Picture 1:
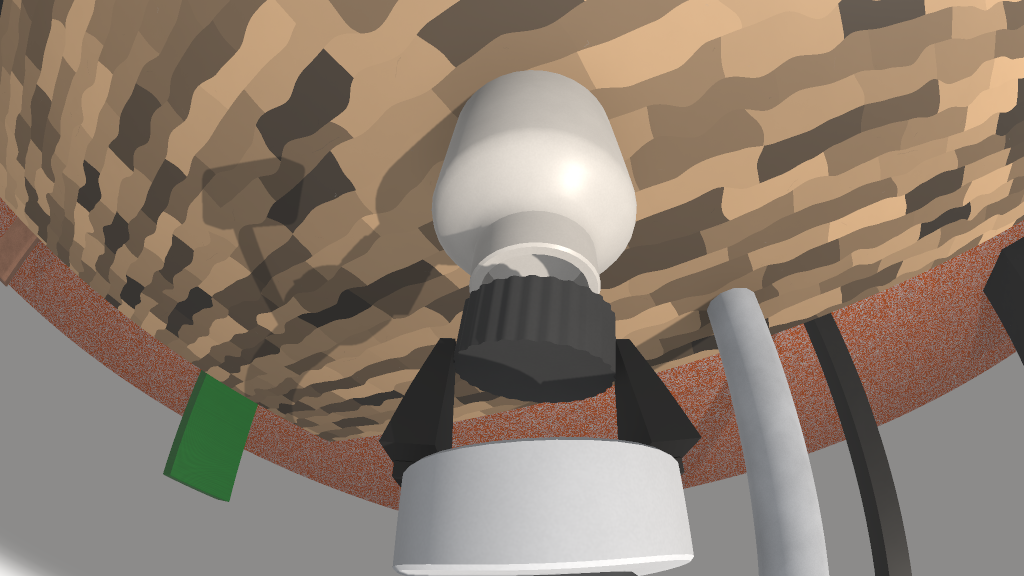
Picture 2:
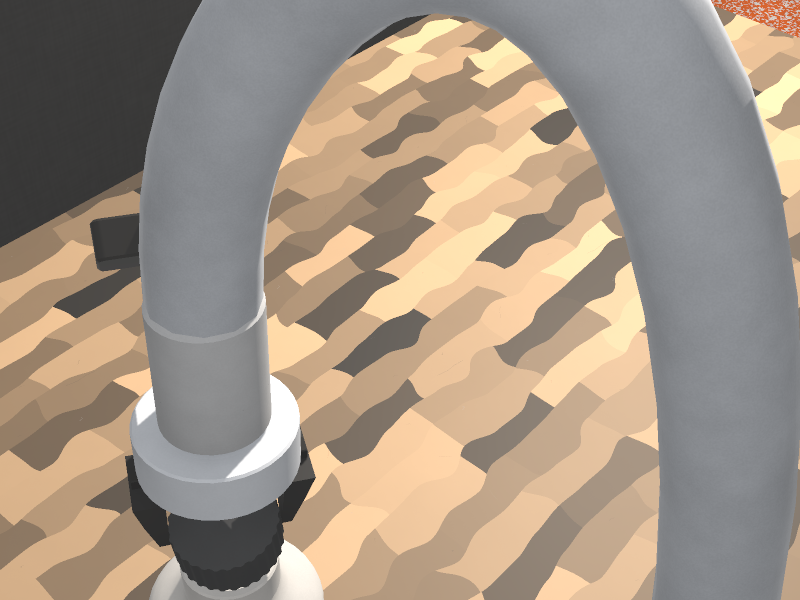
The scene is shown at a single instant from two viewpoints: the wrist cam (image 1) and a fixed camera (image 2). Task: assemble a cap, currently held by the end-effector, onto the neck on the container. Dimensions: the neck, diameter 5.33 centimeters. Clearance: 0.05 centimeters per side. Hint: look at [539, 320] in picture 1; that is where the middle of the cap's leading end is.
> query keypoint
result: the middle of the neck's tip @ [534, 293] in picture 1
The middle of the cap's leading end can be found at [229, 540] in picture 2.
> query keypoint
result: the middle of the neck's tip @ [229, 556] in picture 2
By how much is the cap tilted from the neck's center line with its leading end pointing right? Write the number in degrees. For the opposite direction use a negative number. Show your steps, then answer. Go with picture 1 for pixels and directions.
Leading end at [539, 320]
20 mm back along its center line: [534, 368]
If it were straight, that would be at [539, 365]
The difference has a component of 5.1 px left
At about 2.82 px/mm, that's 5.1 / 2.82 = 1.8 mm
Its tail end leans asin(1.8 / 20) = 5° that way, so its leading end points right
Final answer: 5
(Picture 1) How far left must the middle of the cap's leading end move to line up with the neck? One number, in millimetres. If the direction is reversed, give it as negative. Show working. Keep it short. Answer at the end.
Leading end at [539, 320], neck at [534, 293]
Gap along the axis ≈ 13.5 mm
Pushed straight on, it lands at [538, 293]
Its miss has a component of 3.8 px right
Scale that way ≈ 2.49 px/mm
Offset = 3.8 / 2.49 = 1.5 mm
Final answer: 1.5
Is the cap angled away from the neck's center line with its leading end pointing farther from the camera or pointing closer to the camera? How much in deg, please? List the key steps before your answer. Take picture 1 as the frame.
If it were straight, the cap would be seen about 53° from end-on
It's seen about 60° from end-on
Its tail end leans 60 - 53 = 7° farther from the camera, so its leading end points closer to the camera
Final answer: Closer, 7°
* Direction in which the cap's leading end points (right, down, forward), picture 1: [0.12, -0.83, 0.55]
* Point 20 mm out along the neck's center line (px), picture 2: [225, 533]
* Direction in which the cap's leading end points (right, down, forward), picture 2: [0.02, 0.63, 0.78]
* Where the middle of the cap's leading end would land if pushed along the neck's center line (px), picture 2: [231, 555]
